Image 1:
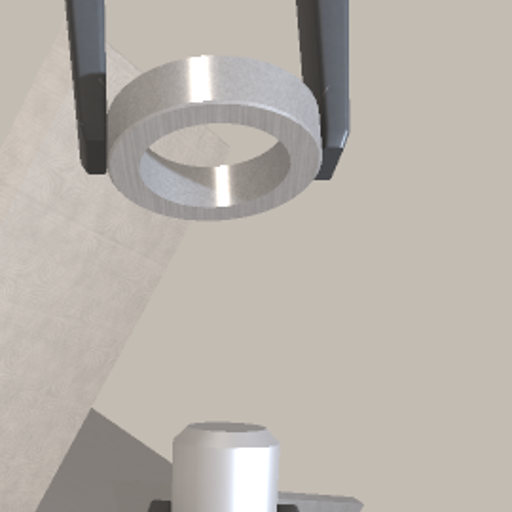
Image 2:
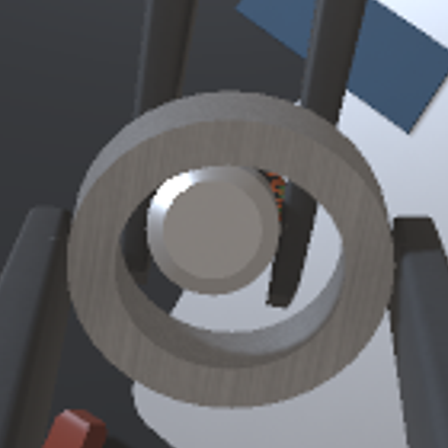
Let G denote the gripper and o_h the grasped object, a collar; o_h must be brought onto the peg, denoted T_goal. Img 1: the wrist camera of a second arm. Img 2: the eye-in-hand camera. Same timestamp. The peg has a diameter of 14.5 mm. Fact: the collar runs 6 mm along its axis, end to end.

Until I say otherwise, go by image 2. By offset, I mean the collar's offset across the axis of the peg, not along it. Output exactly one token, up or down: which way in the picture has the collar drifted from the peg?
up
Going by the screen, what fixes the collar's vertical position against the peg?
Bring it lower
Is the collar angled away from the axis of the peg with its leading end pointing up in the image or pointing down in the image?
Up
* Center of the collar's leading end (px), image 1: [215, 168]
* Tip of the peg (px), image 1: [226, 426]
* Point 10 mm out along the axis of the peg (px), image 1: [229, 352]
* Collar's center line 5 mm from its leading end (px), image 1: [213, 134]
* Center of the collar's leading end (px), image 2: [230, 236]
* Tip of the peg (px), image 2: [212, 229]
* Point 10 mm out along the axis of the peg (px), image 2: [208, 234]
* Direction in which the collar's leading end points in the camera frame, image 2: [0.02, -0.44, 0.90]
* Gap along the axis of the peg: 0.0336 m
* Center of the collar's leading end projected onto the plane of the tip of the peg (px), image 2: [238, 220]
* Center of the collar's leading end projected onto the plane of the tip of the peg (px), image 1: [207, 427]
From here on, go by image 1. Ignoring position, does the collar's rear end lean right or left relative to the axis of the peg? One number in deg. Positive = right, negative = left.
-4
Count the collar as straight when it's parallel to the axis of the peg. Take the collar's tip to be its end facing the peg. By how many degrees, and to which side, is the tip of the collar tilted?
4° to the right
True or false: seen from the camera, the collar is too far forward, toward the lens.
True
